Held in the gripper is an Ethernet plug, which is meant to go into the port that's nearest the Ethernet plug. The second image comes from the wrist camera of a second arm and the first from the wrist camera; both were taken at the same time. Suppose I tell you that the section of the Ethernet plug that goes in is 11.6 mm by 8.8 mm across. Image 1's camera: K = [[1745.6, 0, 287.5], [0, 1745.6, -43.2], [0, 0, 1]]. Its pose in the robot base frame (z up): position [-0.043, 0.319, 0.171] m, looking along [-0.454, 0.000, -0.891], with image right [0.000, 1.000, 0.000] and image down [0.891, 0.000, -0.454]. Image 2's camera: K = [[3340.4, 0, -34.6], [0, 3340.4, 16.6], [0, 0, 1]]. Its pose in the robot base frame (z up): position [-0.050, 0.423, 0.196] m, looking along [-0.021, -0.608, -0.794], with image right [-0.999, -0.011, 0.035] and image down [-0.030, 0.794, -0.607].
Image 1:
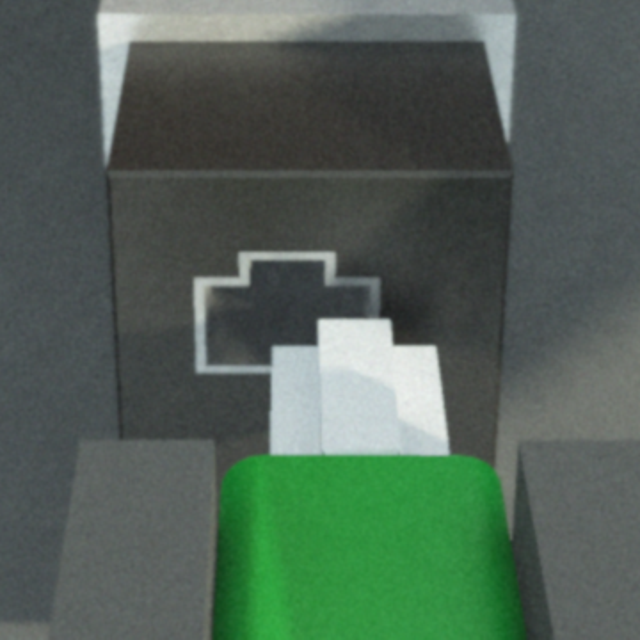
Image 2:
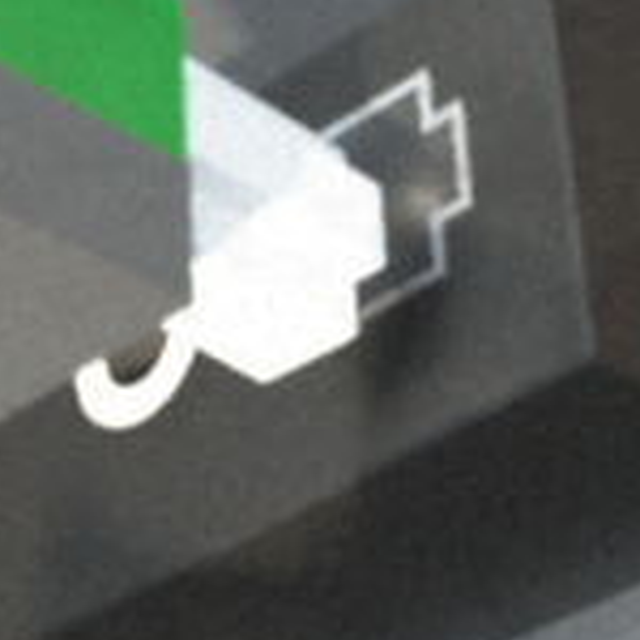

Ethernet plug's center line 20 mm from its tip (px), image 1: (363, 576)
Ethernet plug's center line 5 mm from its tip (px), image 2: (244, 231)
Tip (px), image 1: (353, 383)
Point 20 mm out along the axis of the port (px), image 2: (114, 58)
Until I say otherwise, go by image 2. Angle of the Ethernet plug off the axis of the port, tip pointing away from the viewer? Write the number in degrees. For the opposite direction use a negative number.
1.8
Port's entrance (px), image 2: (379, 201)
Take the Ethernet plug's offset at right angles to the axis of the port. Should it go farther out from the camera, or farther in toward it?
Farther out from the camera, 2 mm.
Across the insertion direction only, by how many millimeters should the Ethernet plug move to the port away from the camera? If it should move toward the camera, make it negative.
+2 mm
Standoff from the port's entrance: 4 mm
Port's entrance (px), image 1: (287, 325)
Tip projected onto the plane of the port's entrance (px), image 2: (354, 291)
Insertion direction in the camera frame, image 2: [0.76, 0.40, 0.51]
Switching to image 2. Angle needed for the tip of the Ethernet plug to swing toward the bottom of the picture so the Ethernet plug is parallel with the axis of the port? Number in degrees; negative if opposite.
-2.1
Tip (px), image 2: (307, 267)
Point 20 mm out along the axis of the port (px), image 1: (287, 516)
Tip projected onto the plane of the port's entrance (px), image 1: (351, 351)
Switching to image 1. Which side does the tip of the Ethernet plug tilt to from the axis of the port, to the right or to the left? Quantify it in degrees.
Right, 0.2 degrees
